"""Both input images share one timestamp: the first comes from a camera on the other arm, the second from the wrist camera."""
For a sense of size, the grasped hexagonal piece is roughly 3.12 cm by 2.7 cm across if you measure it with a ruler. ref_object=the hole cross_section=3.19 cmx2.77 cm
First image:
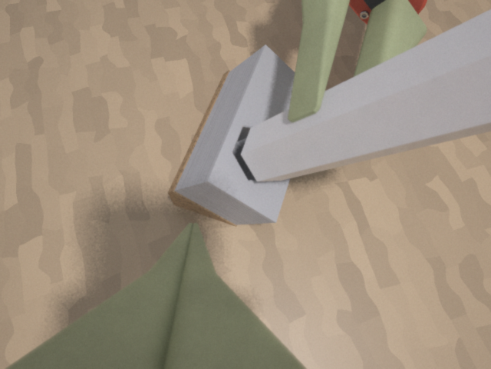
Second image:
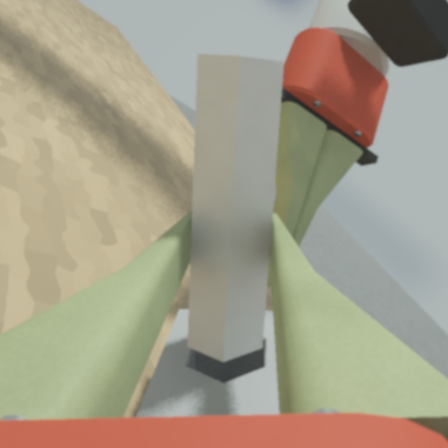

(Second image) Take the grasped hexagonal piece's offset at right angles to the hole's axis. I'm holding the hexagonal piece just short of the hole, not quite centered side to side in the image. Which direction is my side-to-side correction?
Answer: Rightward.
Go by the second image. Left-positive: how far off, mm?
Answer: 0.8 mm
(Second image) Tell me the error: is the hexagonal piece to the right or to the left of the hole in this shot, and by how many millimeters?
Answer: To the left, 0.8 millimeters
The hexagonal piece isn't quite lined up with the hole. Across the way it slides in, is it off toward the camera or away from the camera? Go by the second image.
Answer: away
